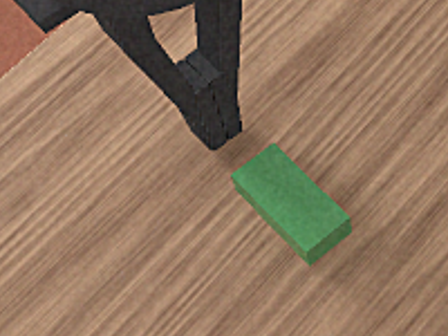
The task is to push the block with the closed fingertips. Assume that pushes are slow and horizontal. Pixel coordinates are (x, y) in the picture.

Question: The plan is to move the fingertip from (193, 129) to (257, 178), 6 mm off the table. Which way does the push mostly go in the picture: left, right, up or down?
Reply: right

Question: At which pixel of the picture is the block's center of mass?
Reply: (291, 203)

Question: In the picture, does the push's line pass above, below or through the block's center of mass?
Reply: Through it

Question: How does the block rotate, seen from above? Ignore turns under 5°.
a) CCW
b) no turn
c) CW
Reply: b
